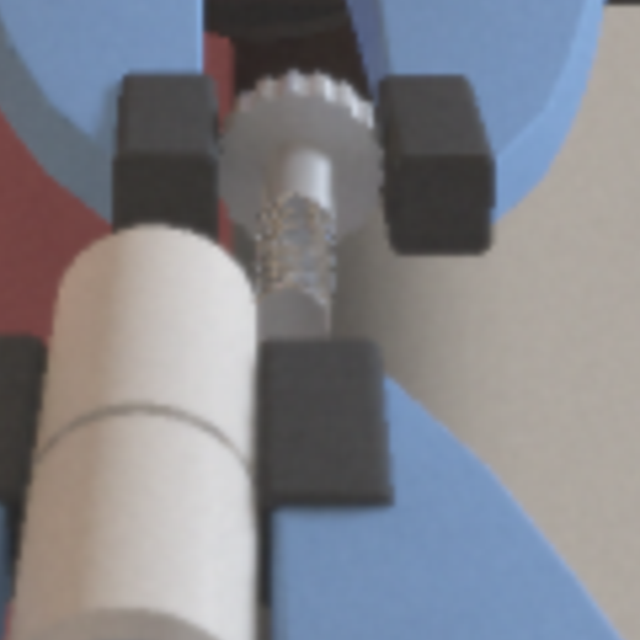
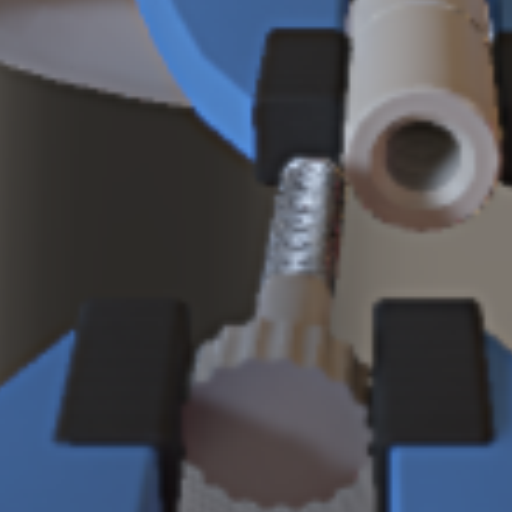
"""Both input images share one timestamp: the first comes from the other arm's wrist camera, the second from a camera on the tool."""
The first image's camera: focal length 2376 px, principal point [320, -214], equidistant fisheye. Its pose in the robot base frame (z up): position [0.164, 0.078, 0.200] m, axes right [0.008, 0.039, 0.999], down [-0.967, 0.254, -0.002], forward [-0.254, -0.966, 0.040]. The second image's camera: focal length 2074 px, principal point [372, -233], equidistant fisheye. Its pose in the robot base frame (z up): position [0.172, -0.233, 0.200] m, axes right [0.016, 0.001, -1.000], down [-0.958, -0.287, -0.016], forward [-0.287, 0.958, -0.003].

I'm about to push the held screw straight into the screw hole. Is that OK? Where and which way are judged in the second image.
No. Swing the held screw's back end 7° nearer to the camera, pivoting on its leading end. Move the held screw 9.4 mm to the right and 2.1 mm nearer to the camera. Then slide it straight in.
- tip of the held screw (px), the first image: [289, 323]
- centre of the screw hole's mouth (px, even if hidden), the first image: [156, 309]
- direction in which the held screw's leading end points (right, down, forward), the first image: [-0.01, 0.20, -0.98]
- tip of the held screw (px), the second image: [314, 184]
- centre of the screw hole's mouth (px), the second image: [422, 162]
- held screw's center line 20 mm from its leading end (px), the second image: [293, 315]
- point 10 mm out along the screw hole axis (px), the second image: [423, 209]
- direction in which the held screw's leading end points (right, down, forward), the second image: [0.06, -0.34, 0.94]
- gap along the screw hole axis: 1.2 mm
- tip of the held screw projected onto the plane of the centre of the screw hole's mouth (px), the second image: [314, 178]
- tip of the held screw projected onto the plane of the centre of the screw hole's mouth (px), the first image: [290, 332]

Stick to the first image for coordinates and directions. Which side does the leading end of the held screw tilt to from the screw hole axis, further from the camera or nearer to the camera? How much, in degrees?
nearer, 7°

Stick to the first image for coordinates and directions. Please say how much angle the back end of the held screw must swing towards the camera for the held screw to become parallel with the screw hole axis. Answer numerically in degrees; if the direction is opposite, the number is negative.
7

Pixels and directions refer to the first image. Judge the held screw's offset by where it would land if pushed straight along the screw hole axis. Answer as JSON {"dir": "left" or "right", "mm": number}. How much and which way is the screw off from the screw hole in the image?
{"dir": "right", "mm": 9.5}

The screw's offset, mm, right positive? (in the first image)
9.5 mm
